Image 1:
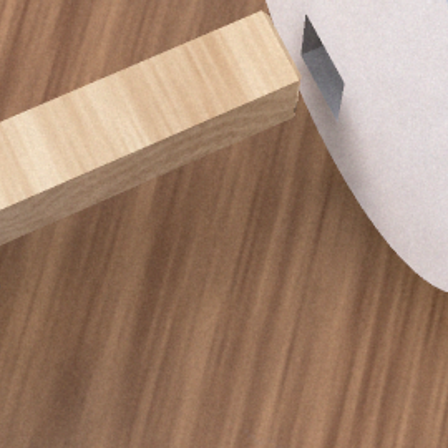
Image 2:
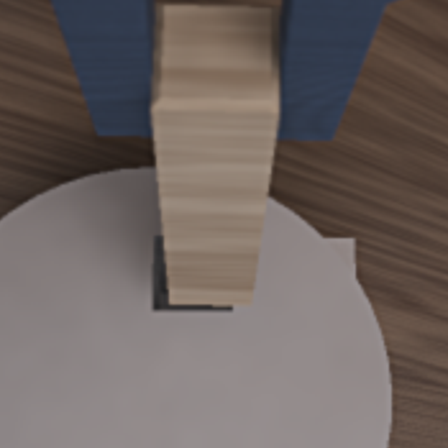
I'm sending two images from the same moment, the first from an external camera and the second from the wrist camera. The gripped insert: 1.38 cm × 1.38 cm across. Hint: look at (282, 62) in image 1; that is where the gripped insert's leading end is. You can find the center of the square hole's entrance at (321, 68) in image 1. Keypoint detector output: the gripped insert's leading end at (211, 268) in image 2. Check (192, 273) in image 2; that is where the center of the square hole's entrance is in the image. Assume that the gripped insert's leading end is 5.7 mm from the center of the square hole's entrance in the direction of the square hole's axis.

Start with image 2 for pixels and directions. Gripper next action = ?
Shift the gripped insert 3.3 mm left and 1.1 mm to the far side. Then push it straight in.
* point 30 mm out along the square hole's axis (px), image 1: (159, 139)
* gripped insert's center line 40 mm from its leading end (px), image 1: (63, 157)
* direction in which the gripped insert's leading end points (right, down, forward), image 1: [0.90, -0.41, 0.11]
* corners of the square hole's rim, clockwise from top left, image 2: (153, 236), (232, 236), (232, 311), (152, 311)
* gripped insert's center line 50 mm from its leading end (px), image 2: (214, 140)
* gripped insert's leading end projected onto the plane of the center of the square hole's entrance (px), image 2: (211, 279)
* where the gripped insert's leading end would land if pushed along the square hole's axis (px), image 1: (313, 49)
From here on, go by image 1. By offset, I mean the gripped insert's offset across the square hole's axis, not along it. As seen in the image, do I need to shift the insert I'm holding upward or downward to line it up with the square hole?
downward
